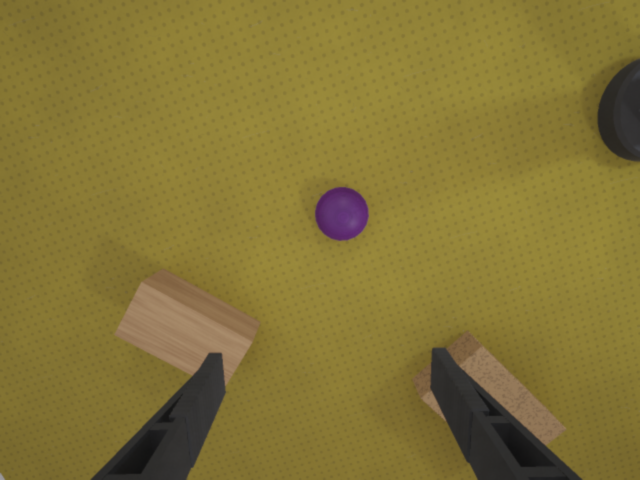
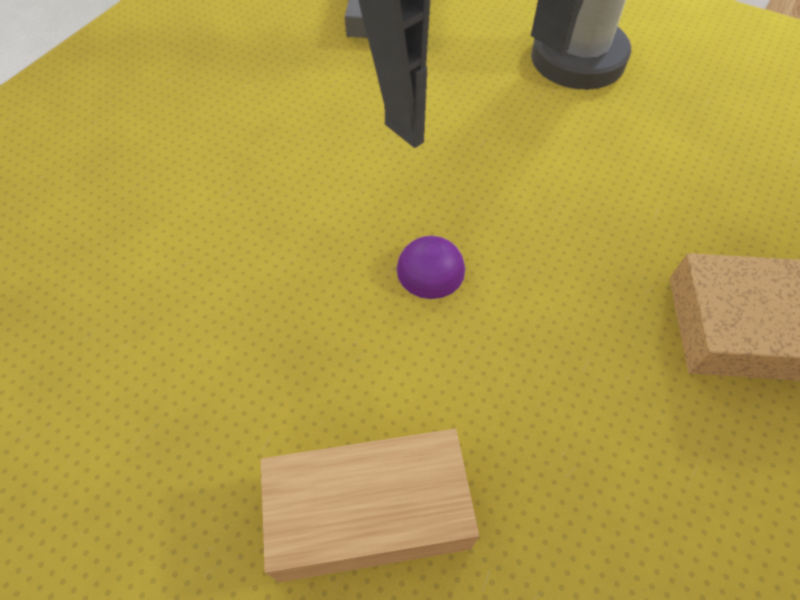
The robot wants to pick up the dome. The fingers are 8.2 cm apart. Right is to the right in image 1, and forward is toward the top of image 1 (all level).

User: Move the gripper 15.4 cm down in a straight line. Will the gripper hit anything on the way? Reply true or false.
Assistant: false
